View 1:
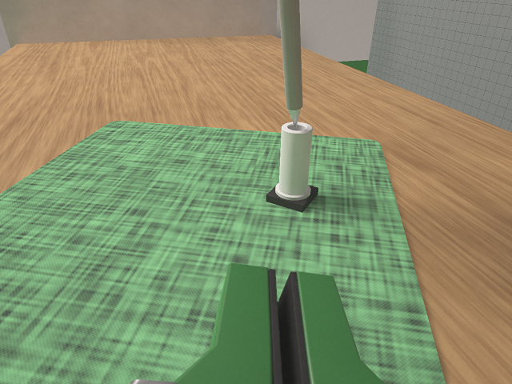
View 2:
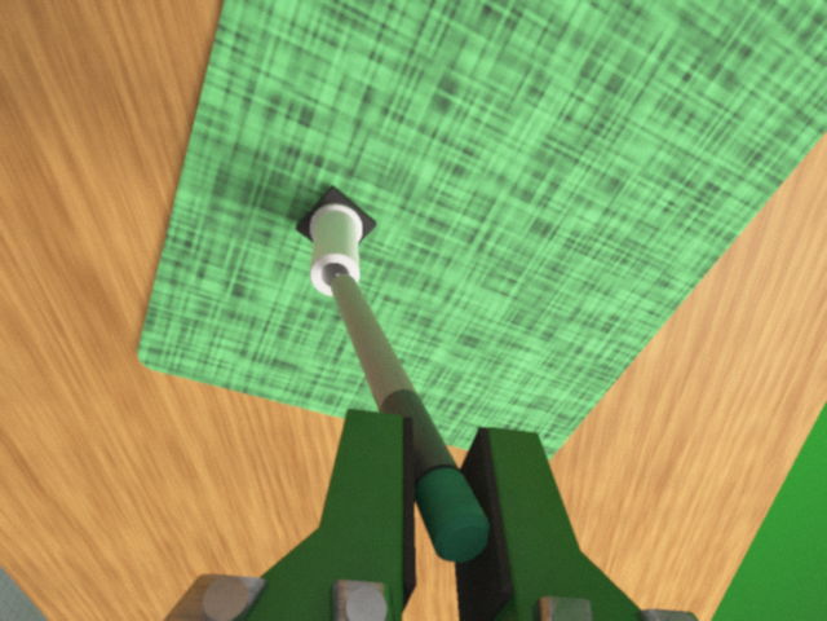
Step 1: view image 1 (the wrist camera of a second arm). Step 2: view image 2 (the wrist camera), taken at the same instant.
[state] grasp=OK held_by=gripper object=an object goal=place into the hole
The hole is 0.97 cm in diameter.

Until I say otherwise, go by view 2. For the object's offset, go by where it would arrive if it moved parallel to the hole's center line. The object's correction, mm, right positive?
-1.1 mm

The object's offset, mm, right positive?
1.1 mm

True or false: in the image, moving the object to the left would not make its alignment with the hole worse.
True

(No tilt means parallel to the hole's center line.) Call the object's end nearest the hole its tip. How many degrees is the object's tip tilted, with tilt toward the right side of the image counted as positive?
-8.8°

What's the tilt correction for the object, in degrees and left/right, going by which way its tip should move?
8.8° right

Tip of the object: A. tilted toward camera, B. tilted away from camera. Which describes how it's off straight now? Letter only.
B
